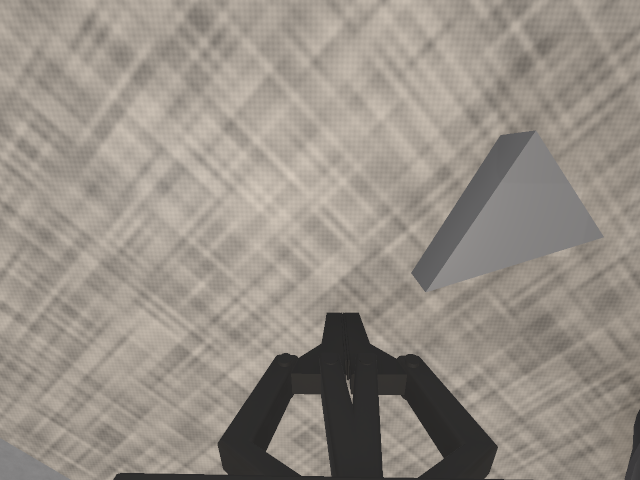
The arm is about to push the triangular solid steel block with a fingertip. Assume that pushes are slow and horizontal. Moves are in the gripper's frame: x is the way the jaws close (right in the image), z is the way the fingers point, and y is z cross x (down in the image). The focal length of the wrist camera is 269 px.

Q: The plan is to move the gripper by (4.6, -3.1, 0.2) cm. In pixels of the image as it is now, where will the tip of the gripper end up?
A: (458, 255)

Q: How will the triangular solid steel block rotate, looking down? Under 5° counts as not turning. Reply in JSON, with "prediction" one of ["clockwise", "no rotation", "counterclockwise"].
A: {"prediction": "counterclockwise"}
